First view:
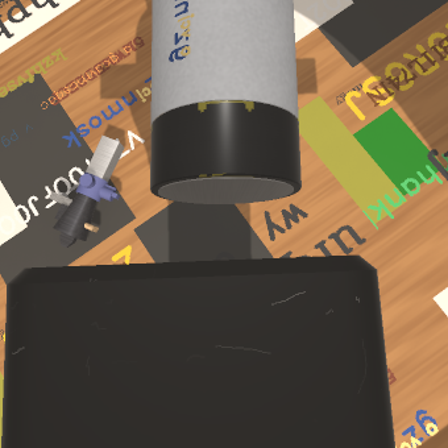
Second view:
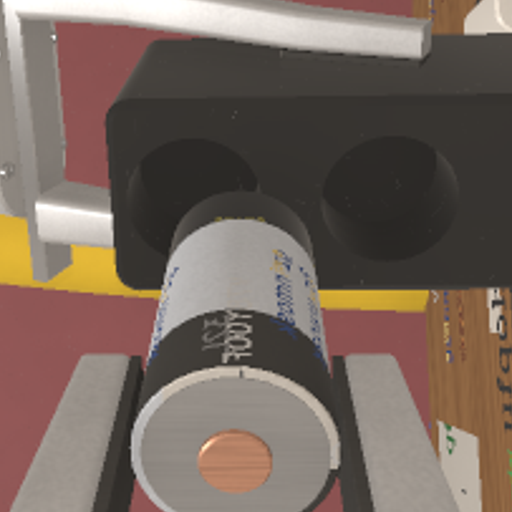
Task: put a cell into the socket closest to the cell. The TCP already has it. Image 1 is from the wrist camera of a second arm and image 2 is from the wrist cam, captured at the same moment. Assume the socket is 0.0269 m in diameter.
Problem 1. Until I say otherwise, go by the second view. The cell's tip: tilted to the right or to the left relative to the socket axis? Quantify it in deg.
0°
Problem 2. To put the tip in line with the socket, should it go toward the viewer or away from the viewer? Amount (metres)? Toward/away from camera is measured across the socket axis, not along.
toward, 0.0040 m
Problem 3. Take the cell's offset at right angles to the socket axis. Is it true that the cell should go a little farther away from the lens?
No
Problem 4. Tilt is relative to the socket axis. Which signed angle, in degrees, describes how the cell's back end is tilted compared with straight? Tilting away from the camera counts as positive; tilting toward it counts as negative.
+2°
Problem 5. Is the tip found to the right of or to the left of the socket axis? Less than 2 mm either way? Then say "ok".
right
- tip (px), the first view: (225, 193)
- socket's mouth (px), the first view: (196, 263)
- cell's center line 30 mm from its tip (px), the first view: (222, 34)
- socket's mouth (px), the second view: (194, 202)
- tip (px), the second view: (241, 253)
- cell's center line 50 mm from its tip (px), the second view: (235, 457)
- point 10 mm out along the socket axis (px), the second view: (190, 223)
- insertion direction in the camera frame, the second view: [0.03, -0.29, 0.96]
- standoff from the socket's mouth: 0.0122 m
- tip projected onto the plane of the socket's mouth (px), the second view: (241, 225)
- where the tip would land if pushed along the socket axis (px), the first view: (228, 263)
